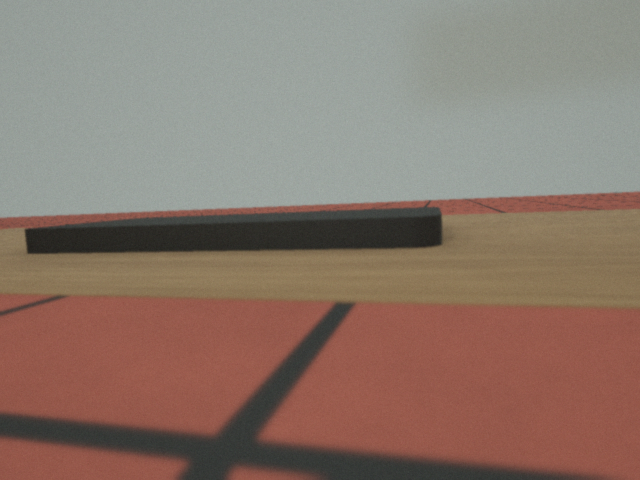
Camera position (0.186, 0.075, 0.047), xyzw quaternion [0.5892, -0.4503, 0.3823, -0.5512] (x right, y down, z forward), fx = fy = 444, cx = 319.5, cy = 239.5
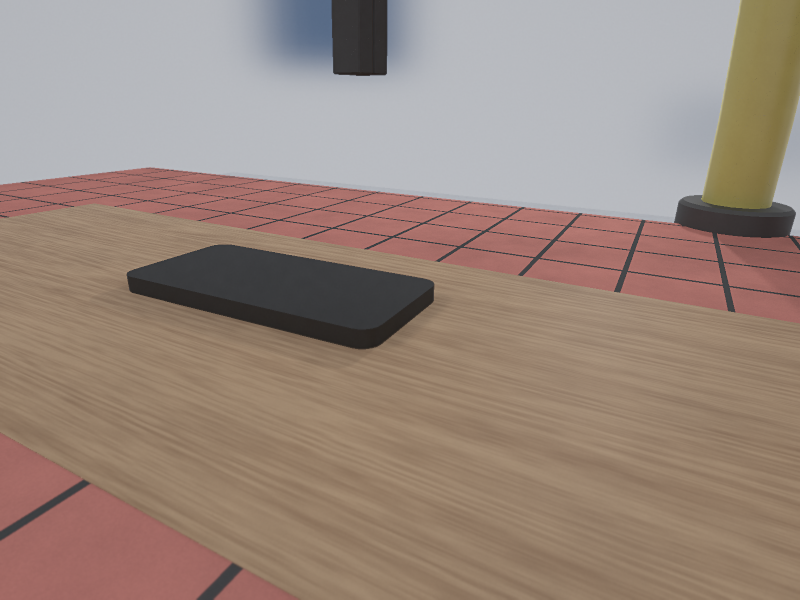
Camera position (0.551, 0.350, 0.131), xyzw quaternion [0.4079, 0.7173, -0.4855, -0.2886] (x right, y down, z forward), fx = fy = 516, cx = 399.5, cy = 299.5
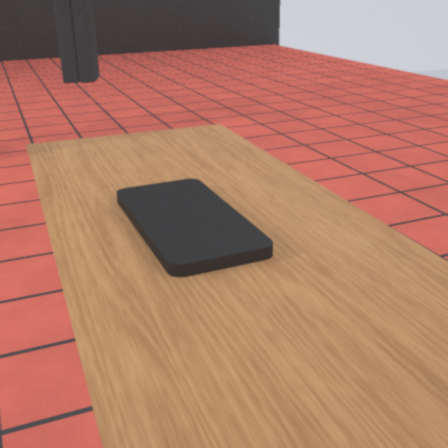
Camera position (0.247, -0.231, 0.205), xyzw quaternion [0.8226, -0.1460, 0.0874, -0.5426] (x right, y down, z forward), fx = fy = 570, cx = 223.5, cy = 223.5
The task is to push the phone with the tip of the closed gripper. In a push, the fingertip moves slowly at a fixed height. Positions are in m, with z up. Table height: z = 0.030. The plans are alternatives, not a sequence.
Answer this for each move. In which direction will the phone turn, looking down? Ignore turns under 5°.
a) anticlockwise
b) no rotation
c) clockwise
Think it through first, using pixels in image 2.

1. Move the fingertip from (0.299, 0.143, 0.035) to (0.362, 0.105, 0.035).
Center of mass: (279, 285)
Path: (315, 256) to (194, 271)
Looking along the push, its line passes 0.044 m right of the center of mass.
Pushing on the right turns it counterclockwise.
Answer: a

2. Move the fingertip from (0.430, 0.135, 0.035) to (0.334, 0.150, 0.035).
Center of mass: (279, 285)
Path: (117, 322) to (288, 272)
Looking along the push, its line passes 0.014 m left of the center of mass.
Pushing on the left turns it clockwise.
Answer: c

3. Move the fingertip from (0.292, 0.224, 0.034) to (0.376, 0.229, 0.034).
Center of mass: (279, 285)
Path: (432, 277) to (359, 328)
Looking along the push, its line passes 0.066 m left of the center of mass.
Pushing on the left turns it clockwise.
Answer: c

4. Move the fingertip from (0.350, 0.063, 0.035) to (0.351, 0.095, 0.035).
Center of mass: (279, 285)
Path: (167, 256) to (199, 264)
The line of the push goes through the center of mass.
That leaves almost no lever to turn it.
Answer: b
